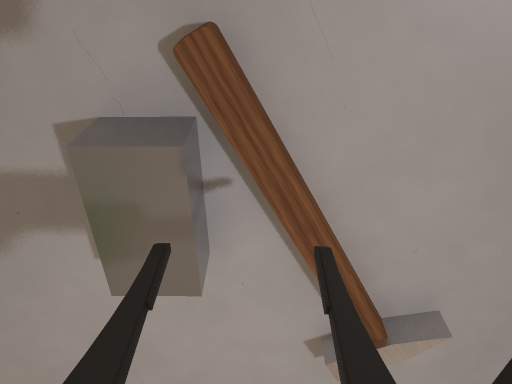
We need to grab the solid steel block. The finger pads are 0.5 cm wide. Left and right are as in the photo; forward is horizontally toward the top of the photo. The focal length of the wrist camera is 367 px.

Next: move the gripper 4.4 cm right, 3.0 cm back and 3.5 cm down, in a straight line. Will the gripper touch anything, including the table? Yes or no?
No
